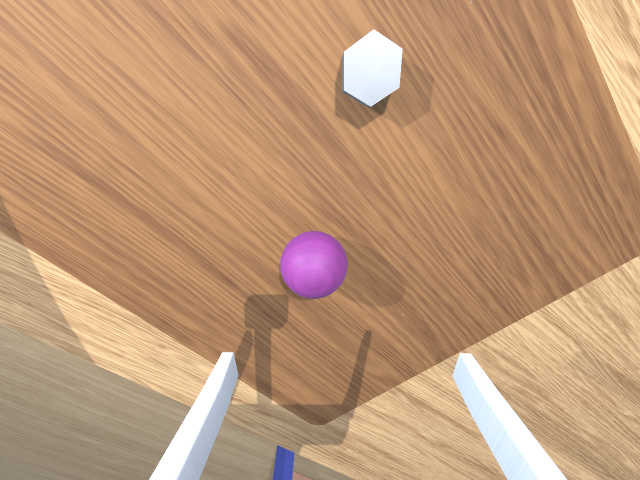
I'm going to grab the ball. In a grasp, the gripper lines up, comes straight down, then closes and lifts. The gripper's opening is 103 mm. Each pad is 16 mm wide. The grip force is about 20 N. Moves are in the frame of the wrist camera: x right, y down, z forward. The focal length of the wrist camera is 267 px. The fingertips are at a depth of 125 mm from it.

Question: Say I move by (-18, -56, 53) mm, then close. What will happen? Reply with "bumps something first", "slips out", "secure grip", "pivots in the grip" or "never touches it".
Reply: slips out
